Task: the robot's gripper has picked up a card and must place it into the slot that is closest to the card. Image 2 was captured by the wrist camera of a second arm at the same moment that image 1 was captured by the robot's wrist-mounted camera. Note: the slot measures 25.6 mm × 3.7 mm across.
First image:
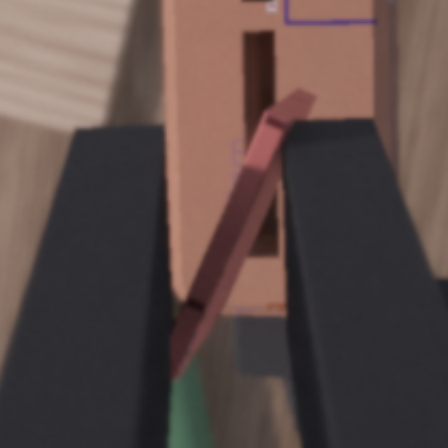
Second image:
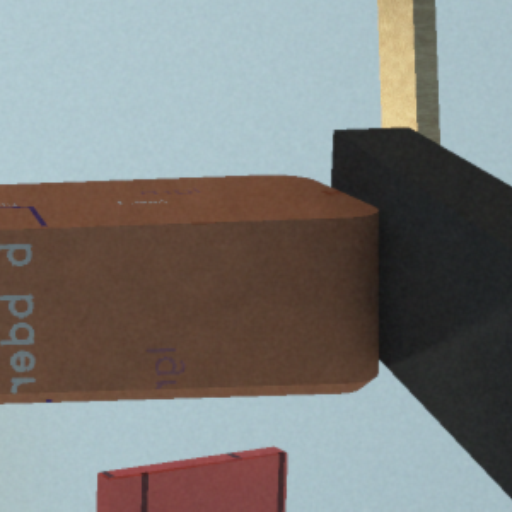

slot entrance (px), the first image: (260, 145)
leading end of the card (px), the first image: (262, 196)
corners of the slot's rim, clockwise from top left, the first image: (241, 30), (275, 30), (279, 258), (246, 257)
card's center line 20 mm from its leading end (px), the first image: (238, 226)
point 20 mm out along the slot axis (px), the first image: (230, 177)
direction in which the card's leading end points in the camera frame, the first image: [0.20, -0.05, 0.98]
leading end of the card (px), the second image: (195, 461)
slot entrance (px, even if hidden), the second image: (155, 358)
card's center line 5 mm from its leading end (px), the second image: (193, 506)
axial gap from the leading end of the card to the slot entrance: 11.1 mm
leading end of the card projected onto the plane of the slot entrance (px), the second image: (193, 362)
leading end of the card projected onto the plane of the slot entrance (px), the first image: (276, 178)
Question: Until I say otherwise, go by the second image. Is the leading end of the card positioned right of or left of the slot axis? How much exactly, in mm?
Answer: right, 4.0 mm
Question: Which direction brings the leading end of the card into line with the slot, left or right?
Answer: left
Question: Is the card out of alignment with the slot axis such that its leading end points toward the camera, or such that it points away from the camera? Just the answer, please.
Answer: away
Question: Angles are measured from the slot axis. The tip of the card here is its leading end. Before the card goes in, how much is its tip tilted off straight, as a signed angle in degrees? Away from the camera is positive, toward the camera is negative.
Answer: +3°
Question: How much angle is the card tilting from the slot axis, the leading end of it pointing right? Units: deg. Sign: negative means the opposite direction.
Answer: +3
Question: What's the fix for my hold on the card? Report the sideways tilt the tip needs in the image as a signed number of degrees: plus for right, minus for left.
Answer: -3°
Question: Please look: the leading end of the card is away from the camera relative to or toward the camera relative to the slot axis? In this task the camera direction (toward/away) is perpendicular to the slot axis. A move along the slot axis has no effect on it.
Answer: toward
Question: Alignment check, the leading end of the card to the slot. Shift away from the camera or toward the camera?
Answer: away
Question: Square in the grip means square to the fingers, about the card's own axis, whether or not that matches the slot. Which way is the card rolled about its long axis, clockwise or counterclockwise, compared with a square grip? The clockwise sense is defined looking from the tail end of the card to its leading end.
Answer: clockwise
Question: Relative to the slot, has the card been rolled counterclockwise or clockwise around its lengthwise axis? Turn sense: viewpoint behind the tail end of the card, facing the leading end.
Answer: clockwise
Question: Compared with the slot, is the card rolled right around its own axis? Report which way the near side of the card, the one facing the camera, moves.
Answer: yes
